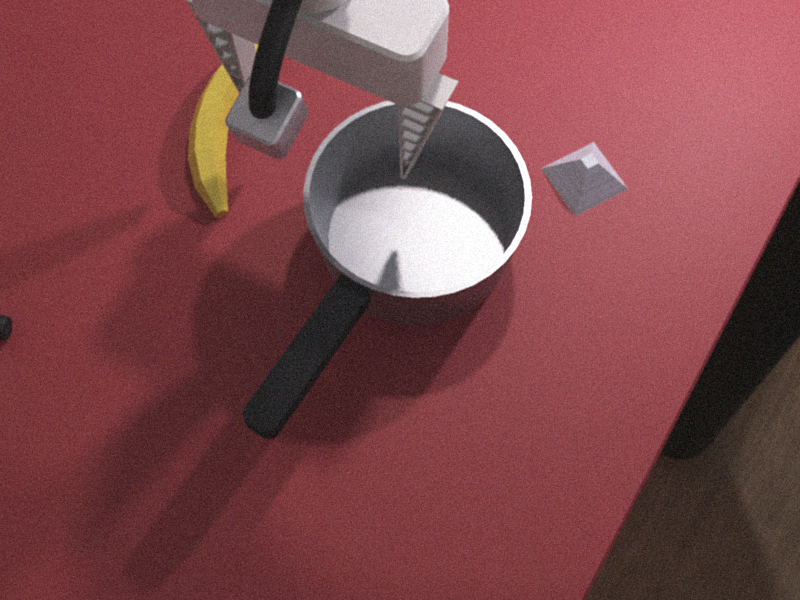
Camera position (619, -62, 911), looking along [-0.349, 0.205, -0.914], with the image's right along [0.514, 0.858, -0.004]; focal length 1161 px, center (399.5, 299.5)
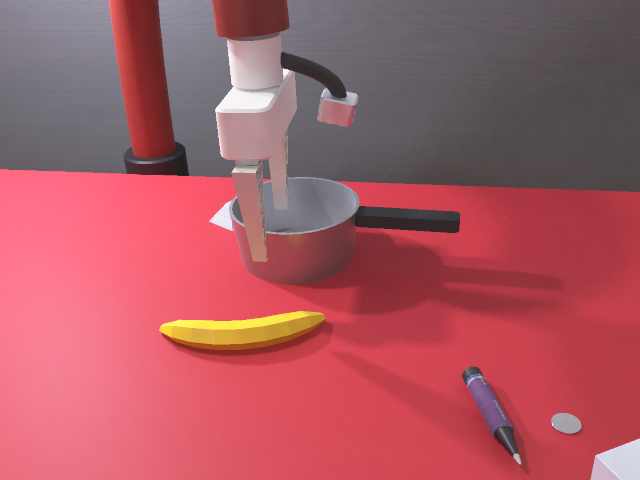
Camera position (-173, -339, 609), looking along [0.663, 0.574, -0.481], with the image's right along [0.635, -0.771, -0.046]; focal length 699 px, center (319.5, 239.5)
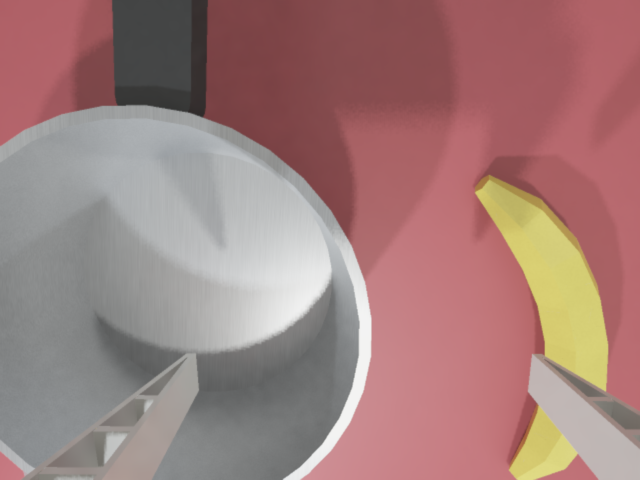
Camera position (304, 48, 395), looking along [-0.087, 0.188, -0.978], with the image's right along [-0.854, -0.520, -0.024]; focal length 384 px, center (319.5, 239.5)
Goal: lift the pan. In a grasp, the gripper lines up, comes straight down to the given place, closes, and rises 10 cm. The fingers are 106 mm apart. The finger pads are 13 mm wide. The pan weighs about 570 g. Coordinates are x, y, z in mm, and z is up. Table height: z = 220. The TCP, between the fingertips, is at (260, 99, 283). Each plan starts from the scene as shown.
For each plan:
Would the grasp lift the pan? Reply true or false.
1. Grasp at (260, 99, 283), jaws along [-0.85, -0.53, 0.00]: false
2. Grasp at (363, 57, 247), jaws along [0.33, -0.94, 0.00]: false
